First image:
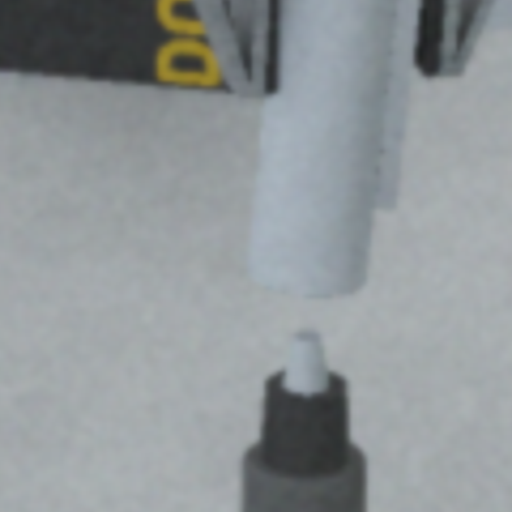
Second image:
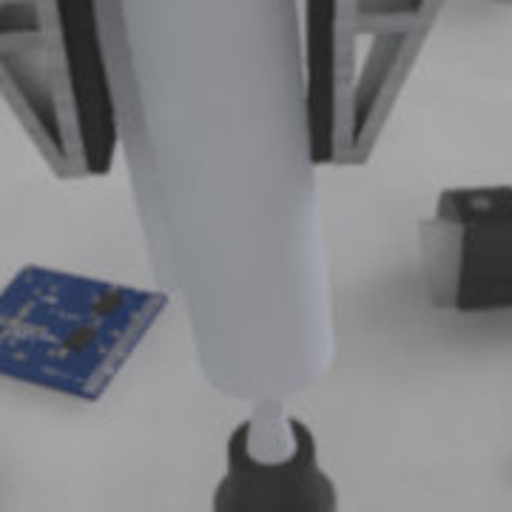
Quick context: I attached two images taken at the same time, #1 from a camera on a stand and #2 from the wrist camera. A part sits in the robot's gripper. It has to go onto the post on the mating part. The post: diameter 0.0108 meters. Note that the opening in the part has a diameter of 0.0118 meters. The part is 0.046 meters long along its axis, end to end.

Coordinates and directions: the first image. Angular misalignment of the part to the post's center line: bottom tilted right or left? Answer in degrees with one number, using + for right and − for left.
-5
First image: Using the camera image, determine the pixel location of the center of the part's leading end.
[306, 276]
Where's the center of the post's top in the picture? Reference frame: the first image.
[307, 336]
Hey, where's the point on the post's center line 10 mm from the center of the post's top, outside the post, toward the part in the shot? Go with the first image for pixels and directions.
[308, 256]
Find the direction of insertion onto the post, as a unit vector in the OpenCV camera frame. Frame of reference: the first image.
[0.02, 0.88, 0.47]
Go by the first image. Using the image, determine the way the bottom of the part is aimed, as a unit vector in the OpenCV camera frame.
[-0.06, 0.89, 0.45]
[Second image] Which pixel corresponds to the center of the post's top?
[268, 407]
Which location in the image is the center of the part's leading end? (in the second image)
[267, 354]
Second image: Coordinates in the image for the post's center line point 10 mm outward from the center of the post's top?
[263, 336]
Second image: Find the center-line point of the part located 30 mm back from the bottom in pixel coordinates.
[222, 87]
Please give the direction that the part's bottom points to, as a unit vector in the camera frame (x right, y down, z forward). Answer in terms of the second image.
[0.08, 0.78, 0.62]
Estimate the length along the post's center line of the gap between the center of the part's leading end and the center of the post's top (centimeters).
0.75 cm
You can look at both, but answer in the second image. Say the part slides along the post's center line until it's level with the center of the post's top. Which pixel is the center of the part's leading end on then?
[270, 406]
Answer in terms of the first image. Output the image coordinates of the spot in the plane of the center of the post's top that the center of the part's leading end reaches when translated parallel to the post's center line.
[305, 336]
